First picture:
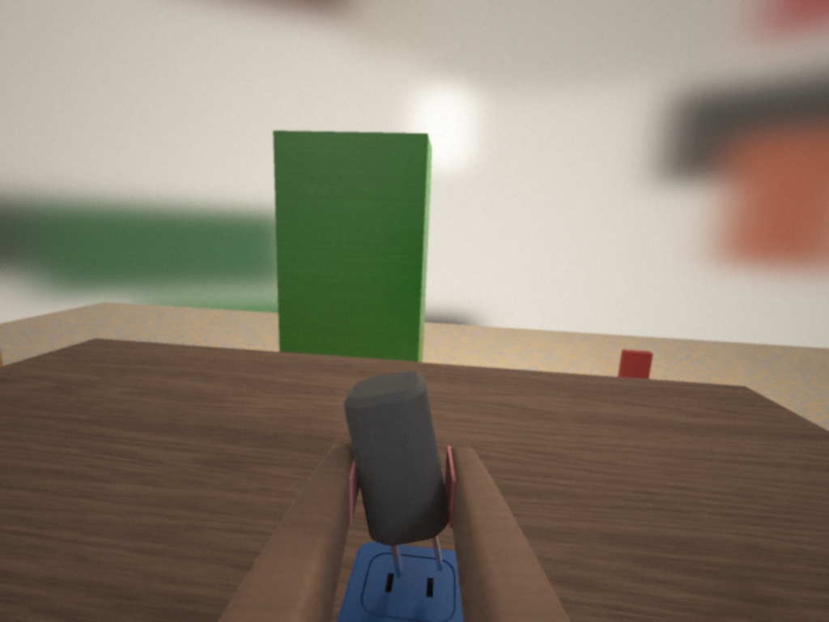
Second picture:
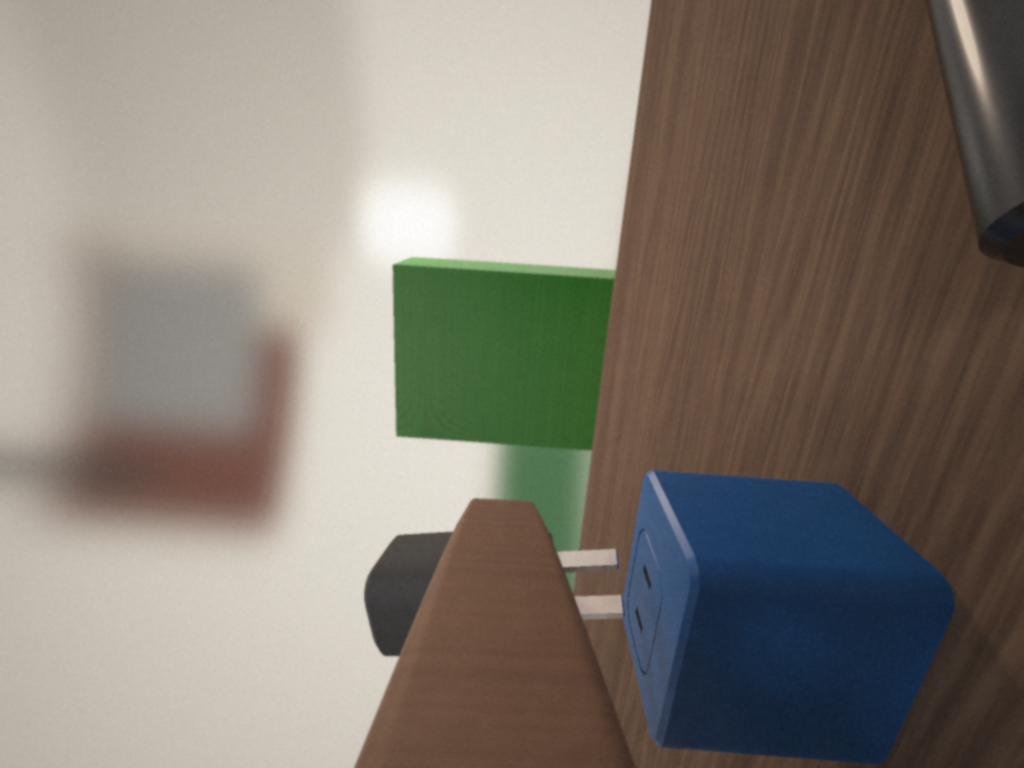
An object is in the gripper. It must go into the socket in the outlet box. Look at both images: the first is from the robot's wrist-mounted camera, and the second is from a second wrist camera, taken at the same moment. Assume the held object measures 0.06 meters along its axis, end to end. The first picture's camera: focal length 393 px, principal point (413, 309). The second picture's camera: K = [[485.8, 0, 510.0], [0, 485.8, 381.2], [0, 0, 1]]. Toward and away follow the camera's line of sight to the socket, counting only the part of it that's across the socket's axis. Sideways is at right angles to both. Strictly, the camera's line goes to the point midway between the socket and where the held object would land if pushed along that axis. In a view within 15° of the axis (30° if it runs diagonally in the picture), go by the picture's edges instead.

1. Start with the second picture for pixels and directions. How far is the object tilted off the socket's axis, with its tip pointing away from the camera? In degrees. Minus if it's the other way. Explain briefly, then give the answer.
If it were straight, the object would be seen about 77° from end-on
It's seen about 90° from end-on
Its tail end leans 90 - 77 = 13° away from the camera, so its tip points towards the camera
Answer: -13
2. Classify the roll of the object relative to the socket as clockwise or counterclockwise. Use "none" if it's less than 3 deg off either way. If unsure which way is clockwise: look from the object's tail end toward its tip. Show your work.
Across its tip, its midline runs from (617, 556) to (624, 609)
Matched to the socket, that would run from (618, 558) to (623, 606)
So it's rolled about 6° counterclockwise
Answer: Counterclockwise
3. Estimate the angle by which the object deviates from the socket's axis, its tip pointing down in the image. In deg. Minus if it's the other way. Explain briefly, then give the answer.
Tip at (621, 583)
50 mm back along its center line: (422, 590)
If it were straight, that would be at (411, 567)
The difference has a component of 22.9 px down in the image
At about 4.39 px/mm, that's 22.9 / 4.39 = 5.2 mm
Its tail end leans asin(5.2 / 50) = 6° that way, so its tip points up in the image
Answer: -6
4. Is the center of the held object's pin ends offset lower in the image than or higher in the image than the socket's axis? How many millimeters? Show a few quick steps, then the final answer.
Tip at (621, 583), socket at (643, 598)
Gap along the axis ≈ 5.3 mm
Pushed straight in, it lands at (643, 584)
Its miss has a component of 14.1 px up in the image
Scale that way ≈ 4.59 px/mm
Offset = 14.1 / 4.59 = 3.1 mm
Answer: Higher, 3.1 mm
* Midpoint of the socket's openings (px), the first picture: (409, 584)
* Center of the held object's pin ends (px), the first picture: (419, 567)
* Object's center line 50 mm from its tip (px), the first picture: (390, 414)
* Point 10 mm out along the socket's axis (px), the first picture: (410, 557)
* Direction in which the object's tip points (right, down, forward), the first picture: [0.18, 0.98, 0.08]
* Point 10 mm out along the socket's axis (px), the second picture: (600, 595)
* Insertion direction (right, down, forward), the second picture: [1.00, 0.07, -0.01]
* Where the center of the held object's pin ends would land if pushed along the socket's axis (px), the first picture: (419, 581)
